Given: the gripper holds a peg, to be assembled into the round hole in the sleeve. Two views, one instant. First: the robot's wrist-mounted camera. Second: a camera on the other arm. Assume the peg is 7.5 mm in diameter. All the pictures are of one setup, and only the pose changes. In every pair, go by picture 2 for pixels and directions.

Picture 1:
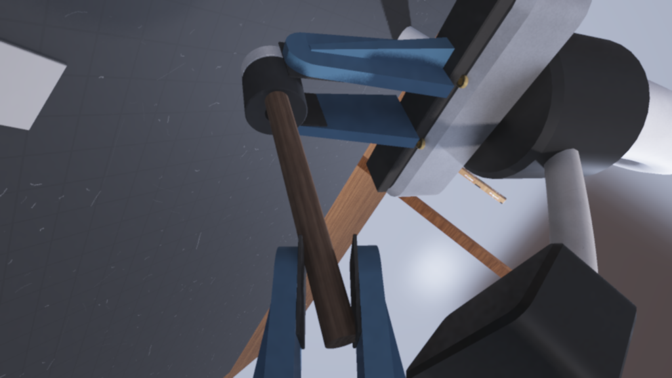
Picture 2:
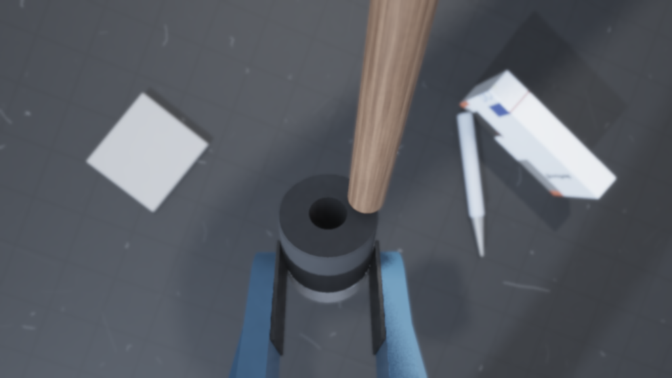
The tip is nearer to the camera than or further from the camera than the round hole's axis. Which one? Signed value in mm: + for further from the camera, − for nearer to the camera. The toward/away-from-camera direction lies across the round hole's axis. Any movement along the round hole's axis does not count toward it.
+2.6
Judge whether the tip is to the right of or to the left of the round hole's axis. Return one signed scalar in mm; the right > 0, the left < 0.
+7.5
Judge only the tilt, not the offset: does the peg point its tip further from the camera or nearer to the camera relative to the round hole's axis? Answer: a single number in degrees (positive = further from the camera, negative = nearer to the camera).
+4
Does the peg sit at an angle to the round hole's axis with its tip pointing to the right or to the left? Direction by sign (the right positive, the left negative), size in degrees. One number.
-1
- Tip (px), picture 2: (366, 196)
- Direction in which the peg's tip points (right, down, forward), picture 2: [-0.03, 0.53, 0.85]

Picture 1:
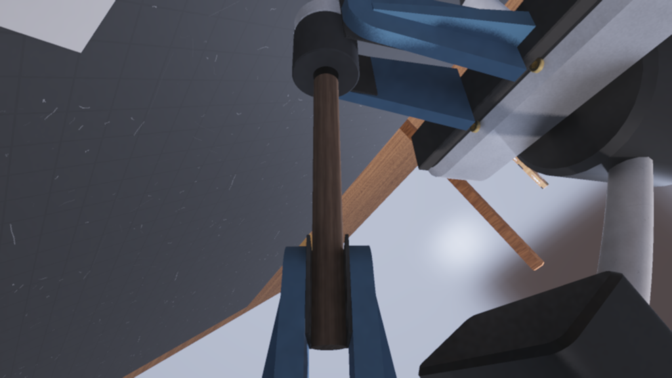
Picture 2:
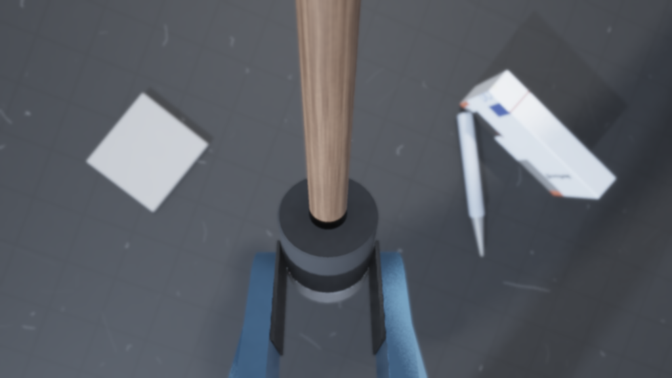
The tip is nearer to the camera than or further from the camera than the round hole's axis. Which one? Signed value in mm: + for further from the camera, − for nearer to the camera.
0.0
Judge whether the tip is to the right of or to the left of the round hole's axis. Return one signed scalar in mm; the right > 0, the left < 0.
0.0
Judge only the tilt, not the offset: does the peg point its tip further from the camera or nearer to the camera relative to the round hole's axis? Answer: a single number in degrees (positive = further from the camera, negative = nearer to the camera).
0
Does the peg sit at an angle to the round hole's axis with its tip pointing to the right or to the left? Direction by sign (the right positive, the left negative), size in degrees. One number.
0
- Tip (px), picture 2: (328, 205)
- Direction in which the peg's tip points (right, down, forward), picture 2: [-0.02, 0.59, 0.81]

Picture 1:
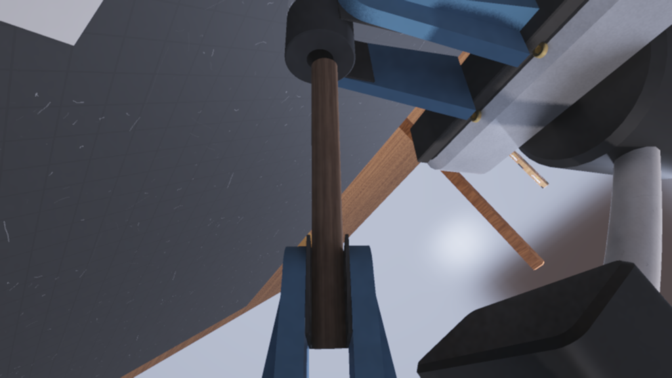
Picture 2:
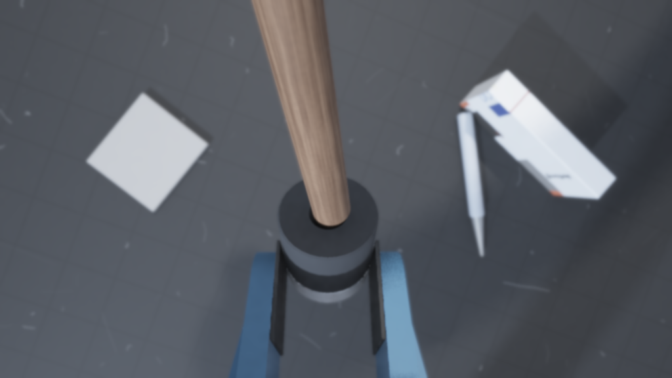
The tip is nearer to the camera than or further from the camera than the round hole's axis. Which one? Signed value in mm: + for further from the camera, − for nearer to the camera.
-1.1
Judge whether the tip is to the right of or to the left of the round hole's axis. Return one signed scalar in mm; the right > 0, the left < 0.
+0.7
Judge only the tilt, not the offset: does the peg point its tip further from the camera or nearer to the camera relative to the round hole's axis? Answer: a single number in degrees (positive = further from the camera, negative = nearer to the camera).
+3
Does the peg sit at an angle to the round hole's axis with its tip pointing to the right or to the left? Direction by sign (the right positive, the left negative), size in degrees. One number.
+6
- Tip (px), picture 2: (331, 208)
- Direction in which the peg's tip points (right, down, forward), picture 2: [0.10, 0.55, 0.83]

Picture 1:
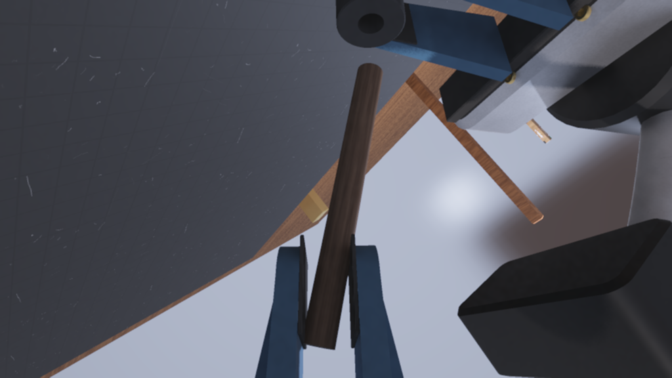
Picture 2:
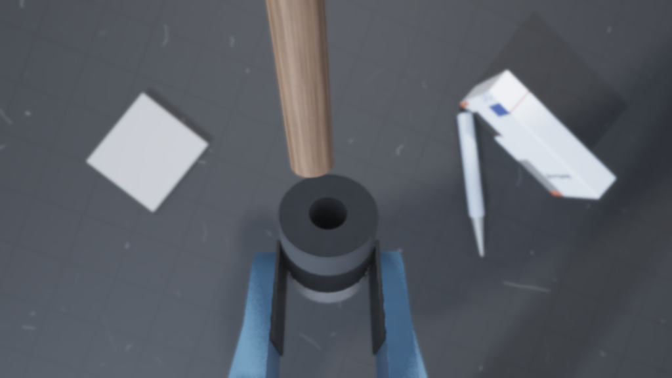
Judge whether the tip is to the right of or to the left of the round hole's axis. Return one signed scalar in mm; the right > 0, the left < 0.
-2.7
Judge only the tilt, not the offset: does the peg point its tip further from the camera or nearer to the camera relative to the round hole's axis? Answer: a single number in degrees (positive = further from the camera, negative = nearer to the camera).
-11
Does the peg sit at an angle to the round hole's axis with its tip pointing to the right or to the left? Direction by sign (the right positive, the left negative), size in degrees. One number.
+3
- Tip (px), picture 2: (312, 163)
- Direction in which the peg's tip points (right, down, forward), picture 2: [0.04, 0.73, 0.68]

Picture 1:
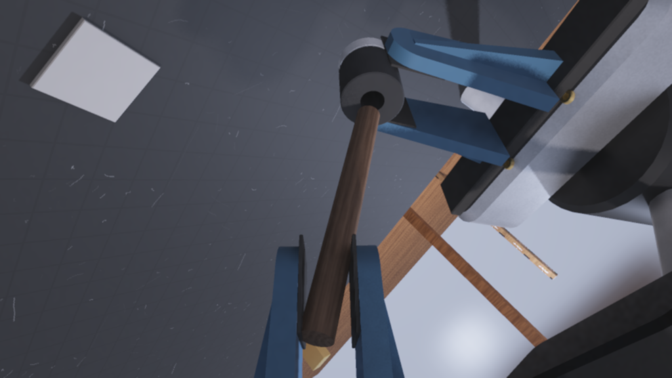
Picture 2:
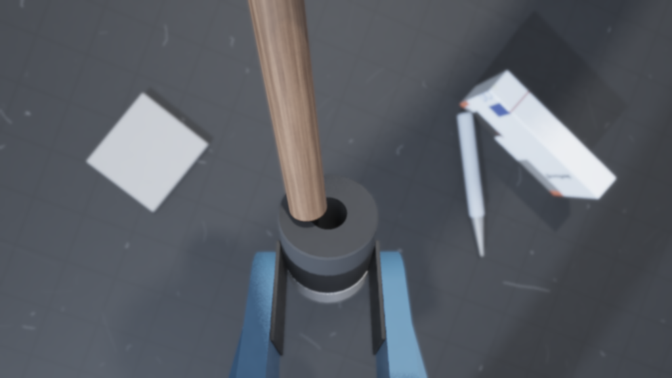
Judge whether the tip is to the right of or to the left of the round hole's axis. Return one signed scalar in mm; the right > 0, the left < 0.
-4.0
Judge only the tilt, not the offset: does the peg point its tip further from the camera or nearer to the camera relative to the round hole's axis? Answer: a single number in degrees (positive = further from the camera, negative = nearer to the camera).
-12
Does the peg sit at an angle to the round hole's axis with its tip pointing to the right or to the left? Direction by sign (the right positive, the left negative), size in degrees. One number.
+4
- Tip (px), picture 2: (308, 207)
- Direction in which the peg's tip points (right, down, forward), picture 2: [0.06, 0.74, 0.67]
